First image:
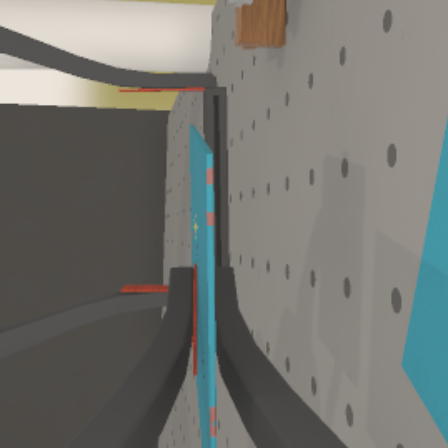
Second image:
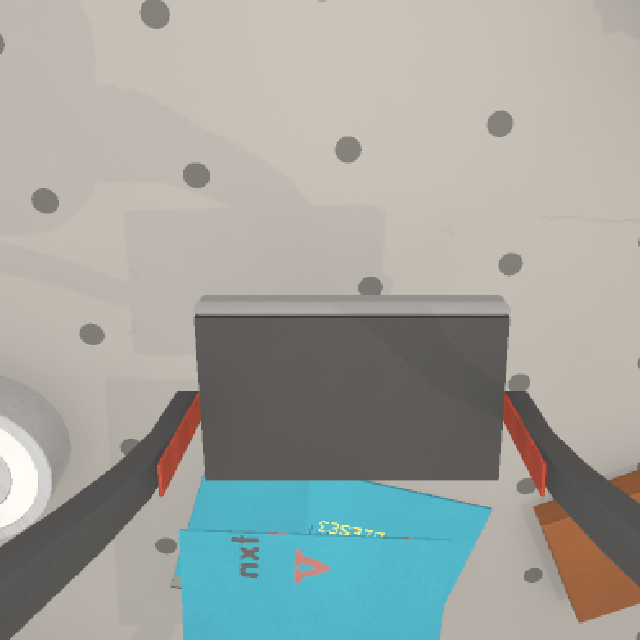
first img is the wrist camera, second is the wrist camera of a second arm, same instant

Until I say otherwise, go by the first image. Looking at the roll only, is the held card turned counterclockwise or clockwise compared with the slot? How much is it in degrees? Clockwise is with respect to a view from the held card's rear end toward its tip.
0°

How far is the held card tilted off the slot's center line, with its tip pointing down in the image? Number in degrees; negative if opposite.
-3

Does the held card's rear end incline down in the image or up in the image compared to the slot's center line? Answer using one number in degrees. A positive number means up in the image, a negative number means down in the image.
-3

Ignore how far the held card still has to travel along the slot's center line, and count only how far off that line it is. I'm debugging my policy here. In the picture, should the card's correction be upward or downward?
Upward

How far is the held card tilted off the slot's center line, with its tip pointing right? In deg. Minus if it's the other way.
-2
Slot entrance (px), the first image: (217, 194)
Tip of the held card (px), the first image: (192, 227)
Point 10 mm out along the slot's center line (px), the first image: (219, 198)
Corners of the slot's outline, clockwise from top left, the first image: (213, 98), (218, 98), (221, 291), (216, 291)
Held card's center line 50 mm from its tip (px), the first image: (200, 282)
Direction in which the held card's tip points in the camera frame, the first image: [-0.04, -0.03, 1.00]
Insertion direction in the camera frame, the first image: [-0.01, 0.02, 1.00]
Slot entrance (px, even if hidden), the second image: (351, 472)
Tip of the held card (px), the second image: (315, 534)
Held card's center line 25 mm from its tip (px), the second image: (312, 632)
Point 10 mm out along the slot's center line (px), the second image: (351, 514)
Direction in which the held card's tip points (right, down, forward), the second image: [0.04, -0.96, -0.29]
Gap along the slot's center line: 9.3 mm
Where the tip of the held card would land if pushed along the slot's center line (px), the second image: (314, 494)
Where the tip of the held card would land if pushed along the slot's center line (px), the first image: (192, 221)

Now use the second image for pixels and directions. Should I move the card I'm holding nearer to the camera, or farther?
I should move it farther.

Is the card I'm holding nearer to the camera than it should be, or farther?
It's nearer than it should be.
